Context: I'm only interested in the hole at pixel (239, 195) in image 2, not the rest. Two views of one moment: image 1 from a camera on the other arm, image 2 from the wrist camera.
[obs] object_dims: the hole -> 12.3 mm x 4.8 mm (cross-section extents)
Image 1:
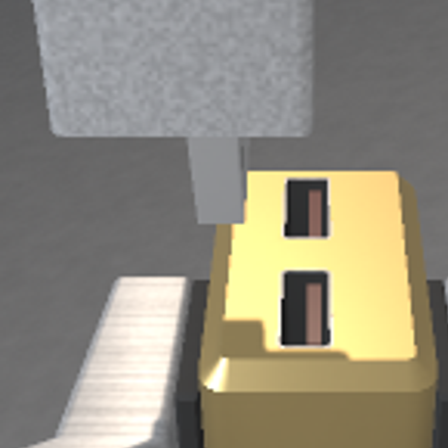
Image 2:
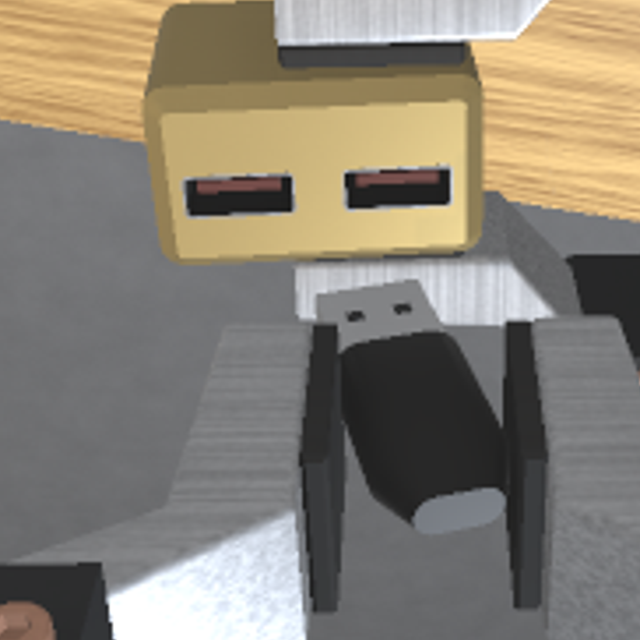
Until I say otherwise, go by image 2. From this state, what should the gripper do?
Swing the held part's tail end 11° to the left, pivoting on its tip. Shift the held part 14 mm to the left and 7 mm toward the viewer. Then push it straight in.
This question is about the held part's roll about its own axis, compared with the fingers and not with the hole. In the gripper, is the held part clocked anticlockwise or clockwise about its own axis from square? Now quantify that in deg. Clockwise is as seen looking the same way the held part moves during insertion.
0°
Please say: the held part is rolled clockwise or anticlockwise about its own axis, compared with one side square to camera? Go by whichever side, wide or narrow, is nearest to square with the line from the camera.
clockwise
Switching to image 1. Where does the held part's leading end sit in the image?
(224, 182)
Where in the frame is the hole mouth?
(306, 207)
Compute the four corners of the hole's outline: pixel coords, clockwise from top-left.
(286, 178), (327, 178), (328, 238), (284, 238)
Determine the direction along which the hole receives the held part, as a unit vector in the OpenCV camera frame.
[0.00, 0.80, 0.60]
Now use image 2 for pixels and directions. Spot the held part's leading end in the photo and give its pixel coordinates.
(367, 301)
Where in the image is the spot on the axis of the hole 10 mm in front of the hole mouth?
(236, 239)
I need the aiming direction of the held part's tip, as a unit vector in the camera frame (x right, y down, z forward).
[-0.27, -0.55, 0.79]
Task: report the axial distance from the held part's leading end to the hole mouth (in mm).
12 mm
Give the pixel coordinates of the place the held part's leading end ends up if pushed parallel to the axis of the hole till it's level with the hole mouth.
(362, 248)
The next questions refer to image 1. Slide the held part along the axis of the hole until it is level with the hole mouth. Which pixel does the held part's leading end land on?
(230, 281)
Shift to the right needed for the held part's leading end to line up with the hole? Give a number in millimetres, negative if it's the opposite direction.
9
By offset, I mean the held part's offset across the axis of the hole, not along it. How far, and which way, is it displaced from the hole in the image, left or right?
9 mm left
